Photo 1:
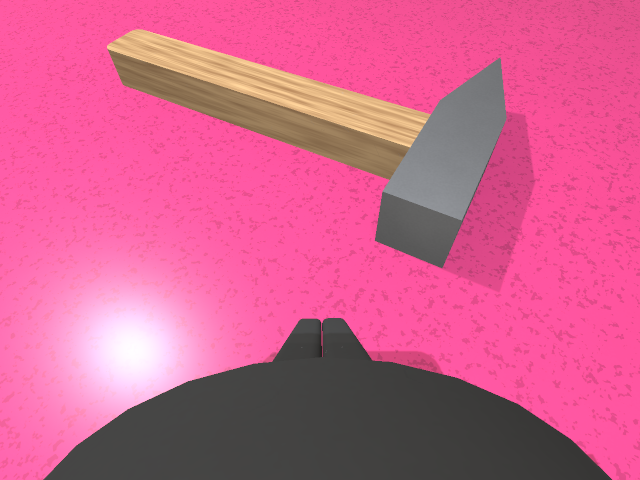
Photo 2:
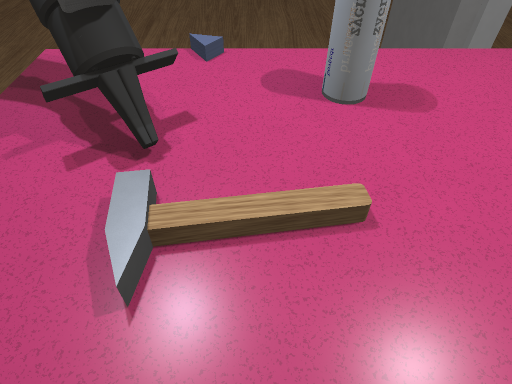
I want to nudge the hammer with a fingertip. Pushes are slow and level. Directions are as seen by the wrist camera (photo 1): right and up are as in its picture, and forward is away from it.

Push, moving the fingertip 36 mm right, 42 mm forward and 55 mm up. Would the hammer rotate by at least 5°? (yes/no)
no

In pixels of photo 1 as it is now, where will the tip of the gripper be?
(415, 175)
